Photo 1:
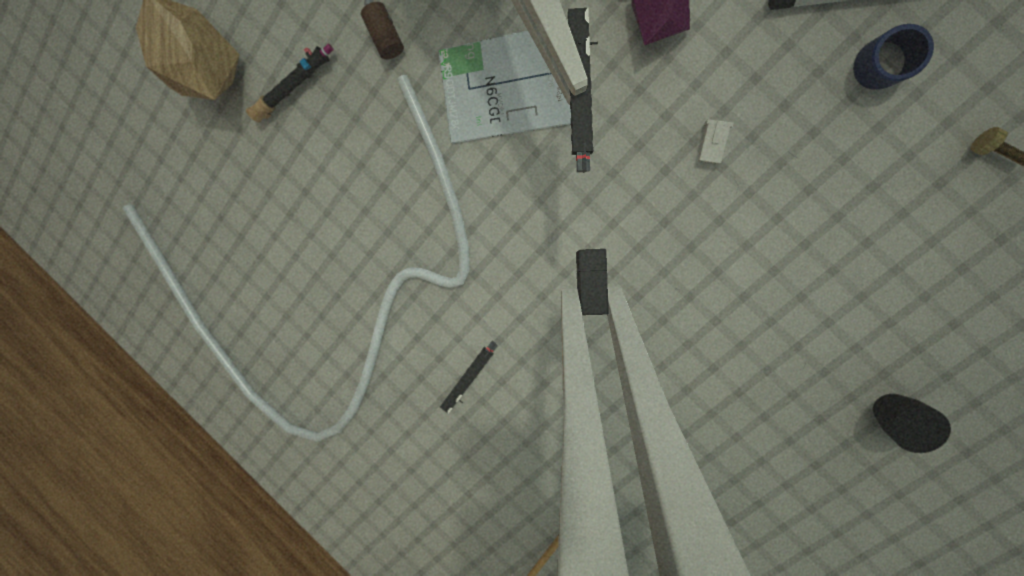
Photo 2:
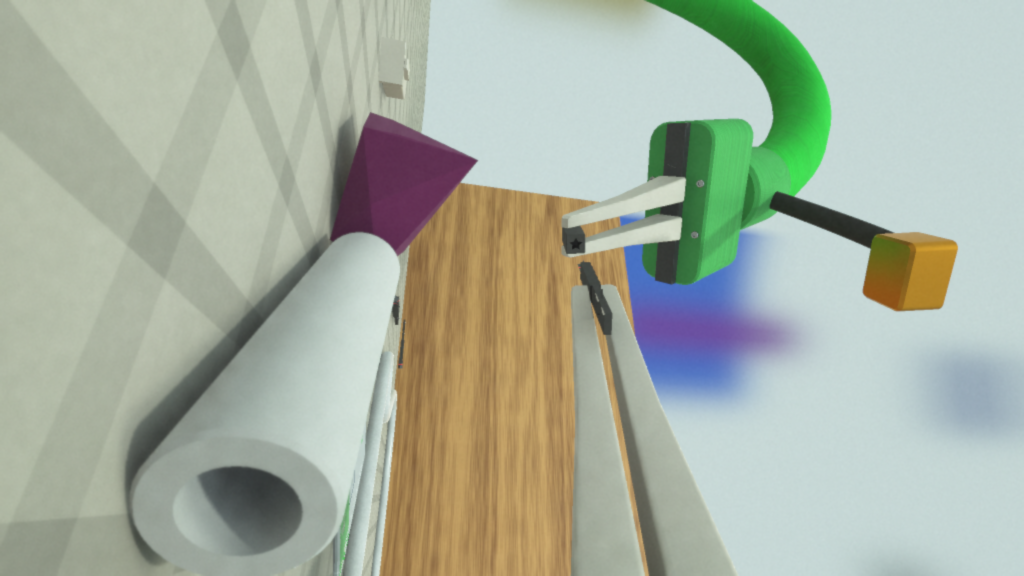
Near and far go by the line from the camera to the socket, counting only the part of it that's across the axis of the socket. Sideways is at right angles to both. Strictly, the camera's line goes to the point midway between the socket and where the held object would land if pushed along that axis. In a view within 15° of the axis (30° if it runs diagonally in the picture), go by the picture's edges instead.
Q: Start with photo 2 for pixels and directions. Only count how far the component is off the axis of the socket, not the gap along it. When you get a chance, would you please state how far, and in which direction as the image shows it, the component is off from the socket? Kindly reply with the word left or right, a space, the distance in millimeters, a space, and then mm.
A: left 1 mm

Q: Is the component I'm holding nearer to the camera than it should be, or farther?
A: It's farther than it should be.

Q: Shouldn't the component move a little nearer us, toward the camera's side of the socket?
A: Yes

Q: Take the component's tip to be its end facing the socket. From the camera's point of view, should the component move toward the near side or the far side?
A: Toward the near side.
